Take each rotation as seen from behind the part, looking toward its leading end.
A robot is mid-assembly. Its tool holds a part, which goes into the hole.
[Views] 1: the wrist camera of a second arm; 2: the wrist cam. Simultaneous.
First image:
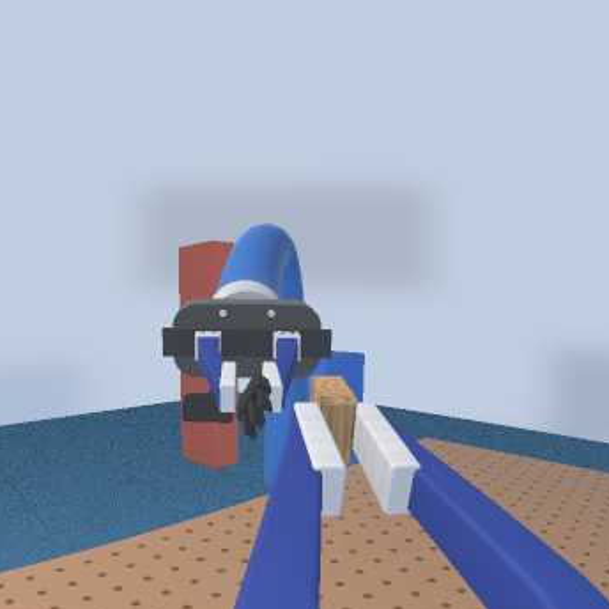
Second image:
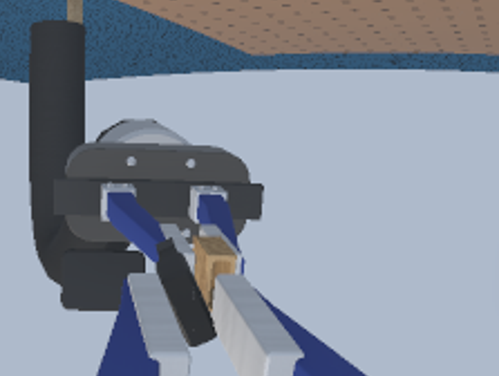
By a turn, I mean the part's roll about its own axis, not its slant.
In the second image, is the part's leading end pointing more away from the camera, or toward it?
Away

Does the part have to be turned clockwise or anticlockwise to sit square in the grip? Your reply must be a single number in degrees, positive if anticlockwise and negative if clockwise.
-28
